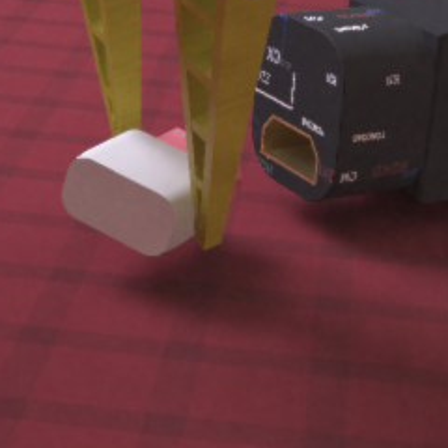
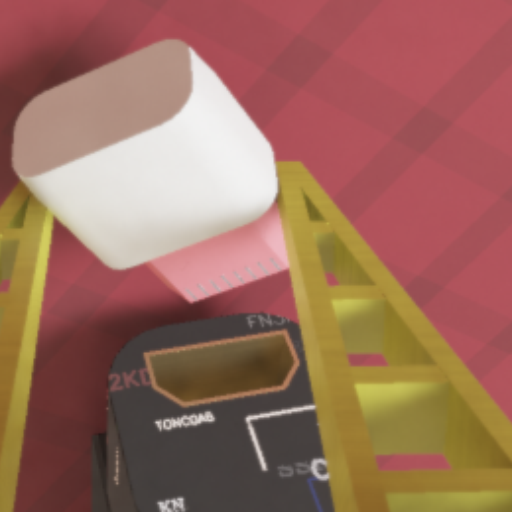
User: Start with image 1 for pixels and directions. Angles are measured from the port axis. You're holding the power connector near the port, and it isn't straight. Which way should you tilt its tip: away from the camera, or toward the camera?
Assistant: toward

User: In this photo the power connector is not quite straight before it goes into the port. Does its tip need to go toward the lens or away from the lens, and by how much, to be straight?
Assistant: Toward the lens, 30.8°

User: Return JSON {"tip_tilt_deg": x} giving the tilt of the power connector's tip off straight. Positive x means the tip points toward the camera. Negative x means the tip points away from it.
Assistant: {"tip_tilt_deg": -30.8}

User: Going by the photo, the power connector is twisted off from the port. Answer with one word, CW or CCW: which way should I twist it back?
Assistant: CCW

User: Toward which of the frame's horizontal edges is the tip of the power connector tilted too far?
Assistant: Toward the top edge
